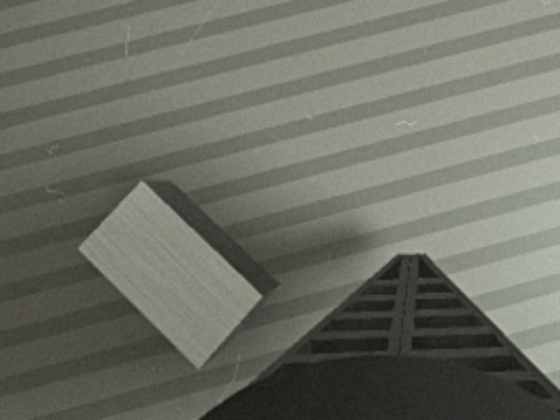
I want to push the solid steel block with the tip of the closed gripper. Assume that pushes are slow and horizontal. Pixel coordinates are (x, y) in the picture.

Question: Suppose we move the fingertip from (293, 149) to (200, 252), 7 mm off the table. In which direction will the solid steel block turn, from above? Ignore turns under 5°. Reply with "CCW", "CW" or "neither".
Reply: neither
